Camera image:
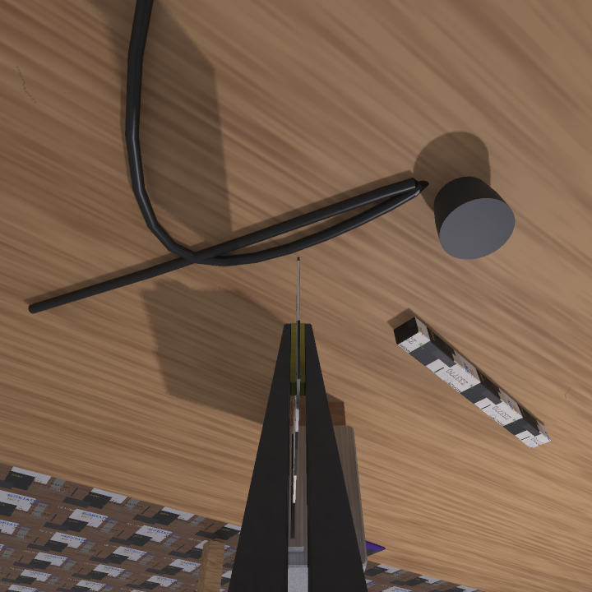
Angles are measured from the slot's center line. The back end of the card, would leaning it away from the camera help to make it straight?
Yes
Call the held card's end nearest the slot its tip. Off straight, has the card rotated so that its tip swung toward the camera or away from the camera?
Away from the camera
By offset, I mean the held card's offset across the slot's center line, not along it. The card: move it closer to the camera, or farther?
Farther
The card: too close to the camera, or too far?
Too close
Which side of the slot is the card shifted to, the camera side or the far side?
The camera side, 2.4 mm.
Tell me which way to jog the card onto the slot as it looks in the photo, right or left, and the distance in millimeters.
Left, 0.9 millimeters
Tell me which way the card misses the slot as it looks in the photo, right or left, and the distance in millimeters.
Right, 0.9 millimeters
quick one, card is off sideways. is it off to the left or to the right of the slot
to the right
